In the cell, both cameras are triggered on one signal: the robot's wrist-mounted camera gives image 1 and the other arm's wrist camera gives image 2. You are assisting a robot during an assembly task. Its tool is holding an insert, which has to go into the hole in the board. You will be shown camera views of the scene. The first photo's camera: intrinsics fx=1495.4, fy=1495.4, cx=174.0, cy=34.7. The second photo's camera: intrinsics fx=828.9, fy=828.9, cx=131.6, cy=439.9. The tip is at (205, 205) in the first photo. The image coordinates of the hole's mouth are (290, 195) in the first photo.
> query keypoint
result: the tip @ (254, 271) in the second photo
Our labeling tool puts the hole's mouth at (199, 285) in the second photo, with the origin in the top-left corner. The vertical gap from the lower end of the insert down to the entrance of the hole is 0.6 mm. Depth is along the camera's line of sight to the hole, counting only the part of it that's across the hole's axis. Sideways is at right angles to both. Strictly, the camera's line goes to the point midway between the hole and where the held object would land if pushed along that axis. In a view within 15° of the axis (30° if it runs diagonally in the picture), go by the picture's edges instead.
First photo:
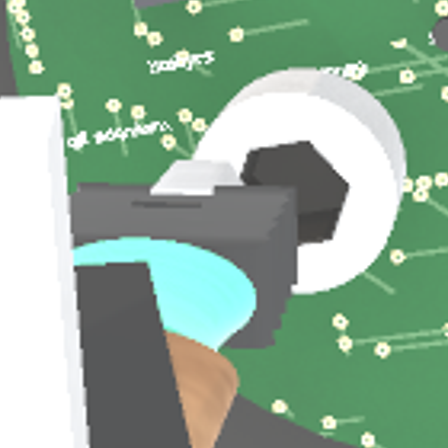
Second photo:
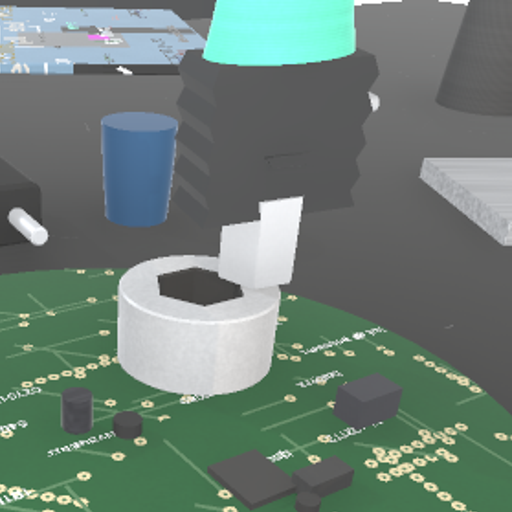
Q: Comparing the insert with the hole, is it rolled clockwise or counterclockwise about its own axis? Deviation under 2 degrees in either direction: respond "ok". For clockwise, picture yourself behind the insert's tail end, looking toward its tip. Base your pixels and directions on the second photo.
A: clockwise
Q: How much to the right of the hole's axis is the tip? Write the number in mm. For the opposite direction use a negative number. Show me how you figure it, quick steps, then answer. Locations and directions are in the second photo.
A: Tip at (254, 271), hole at (199, 285)
Gap along the axis ≈ 0.6 mm
Pushed straight in, it lands at (254, 274)
Its miss has a component of 53.2 px right
Scale that way ≈ 5.66 px/mm
Offset = 53.2 / 5.66 = 9.4 mm
So: 9.4
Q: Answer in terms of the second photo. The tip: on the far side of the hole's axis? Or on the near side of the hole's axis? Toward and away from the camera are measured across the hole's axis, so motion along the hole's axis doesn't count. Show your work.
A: The second photo: tip at (254, 271), hole at (199, 285)
The first photo: tip at (205, 205), hole at (290, 195)
Let g be the gap along the axis, d the offset away from the second photo's camera, and s the offset to the right in the second photo
s ≈ 9.4 mm
In the second photo it looks 3.3 mm out along the axis: 0.92 g + 0.4 d - 0.01 s = 3.3
In the first photo it looks 6.6 mm out along the axis: 0.36 g + 0.93 d - 0.01 s = 6.6
Solving: g = 0.7 mm, d = 6.9 mm
So: far side
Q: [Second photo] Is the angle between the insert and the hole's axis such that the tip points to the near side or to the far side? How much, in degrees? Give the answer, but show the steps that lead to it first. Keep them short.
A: Tip at (254, 271)
30 mm back along its center line: (275, 97)
If it were straight, that would be at (276, 94)
The difference has a component of 2.8 px to the near side
At about 1.38 px/mm, that's 2.8 / 1.38 = 2.0 mm
Its tail end leans asin(2.0 / 30) = 4° that way, so its tip points to the far side
So: far side, 4 degrees
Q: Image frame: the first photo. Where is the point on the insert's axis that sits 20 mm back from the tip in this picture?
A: (174, 249)
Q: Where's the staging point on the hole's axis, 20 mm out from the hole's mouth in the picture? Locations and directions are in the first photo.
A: (261, 248)
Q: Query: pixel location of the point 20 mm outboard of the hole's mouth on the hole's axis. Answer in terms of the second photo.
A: (209, 170)
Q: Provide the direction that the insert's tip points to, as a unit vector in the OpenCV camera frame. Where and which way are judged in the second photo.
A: [-0.01, 0.78, 0.62]
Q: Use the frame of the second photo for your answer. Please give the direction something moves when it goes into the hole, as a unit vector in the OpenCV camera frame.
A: [-0.03, 0.82, 0.57]
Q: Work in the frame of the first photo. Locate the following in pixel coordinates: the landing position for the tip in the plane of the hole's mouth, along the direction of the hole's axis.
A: (206, 203)
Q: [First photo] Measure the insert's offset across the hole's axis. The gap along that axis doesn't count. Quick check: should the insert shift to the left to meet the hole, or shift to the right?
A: It should shift to the right.
